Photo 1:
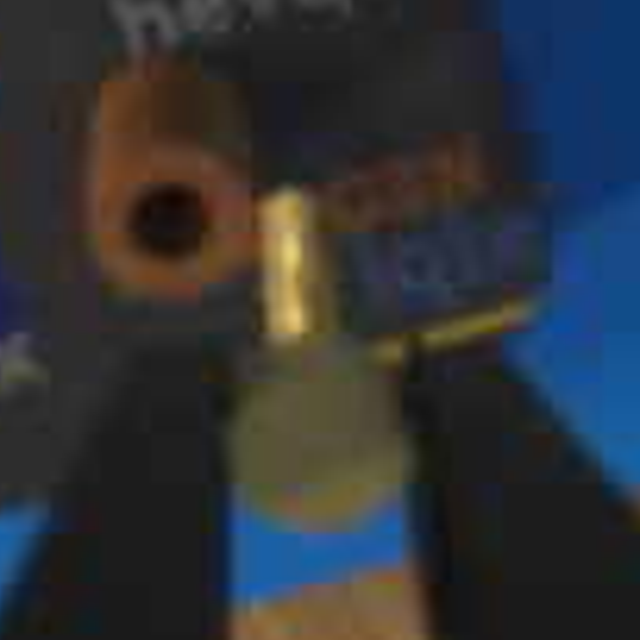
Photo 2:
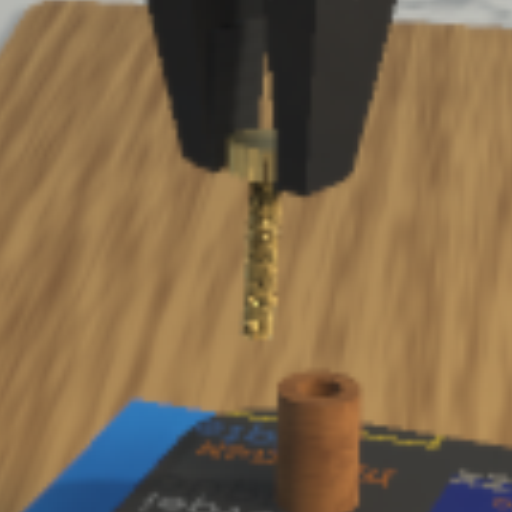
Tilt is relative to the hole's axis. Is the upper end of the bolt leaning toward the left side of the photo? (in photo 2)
No

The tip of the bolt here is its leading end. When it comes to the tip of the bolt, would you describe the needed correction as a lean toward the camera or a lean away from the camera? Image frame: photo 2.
Away

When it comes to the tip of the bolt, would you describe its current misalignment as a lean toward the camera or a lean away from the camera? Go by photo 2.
Toward

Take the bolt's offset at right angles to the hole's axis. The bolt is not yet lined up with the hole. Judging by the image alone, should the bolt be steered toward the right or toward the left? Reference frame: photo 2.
Toward the right

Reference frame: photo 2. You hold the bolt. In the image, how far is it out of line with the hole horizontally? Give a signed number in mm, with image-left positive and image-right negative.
+8 mm

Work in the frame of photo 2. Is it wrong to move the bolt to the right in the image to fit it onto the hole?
No

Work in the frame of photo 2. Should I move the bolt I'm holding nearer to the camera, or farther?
I should move it nearer.

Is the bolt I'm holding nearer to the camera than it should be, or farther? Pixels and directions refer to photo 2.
It's farther than it should be.
